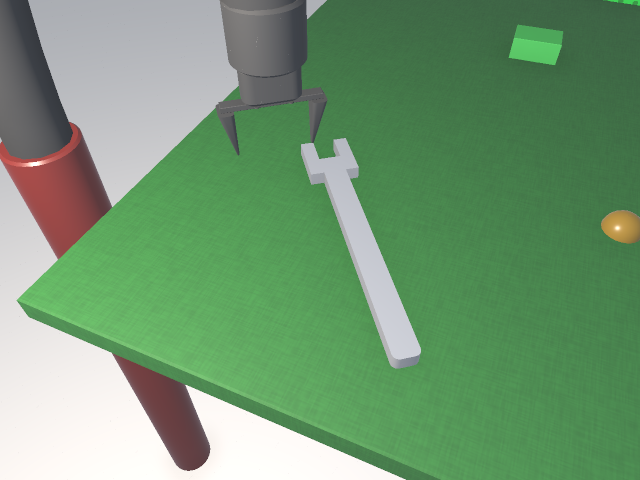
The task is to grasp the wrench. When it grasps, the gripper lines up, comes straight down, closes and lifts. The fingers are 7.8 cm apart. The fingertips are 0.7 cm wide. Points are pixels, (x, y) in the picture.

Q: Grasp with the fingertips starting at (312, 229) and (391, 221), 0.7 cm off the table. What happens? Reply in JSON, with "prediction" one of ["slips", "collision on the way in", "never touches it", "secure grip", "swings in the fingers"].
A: {"prediction": "secure grip"}
